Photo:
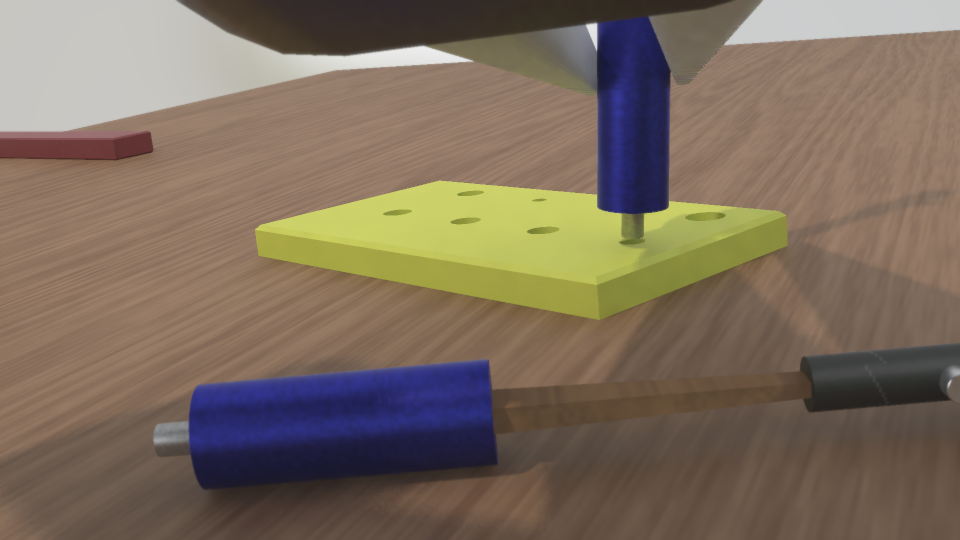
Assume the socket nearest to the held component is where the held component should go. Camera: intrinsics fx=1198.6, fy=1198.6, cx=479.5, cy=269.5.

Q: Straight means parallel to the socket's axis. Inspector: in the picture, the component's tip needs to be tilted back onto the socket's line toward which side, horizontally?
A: Right

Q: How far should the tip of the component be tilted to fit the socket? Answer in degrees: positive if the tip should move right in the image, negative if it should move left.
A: +4°

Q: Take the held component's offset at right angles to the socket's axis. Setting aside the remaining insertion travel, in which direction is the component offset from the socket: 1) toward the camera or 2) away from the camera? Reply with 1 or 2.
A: 1
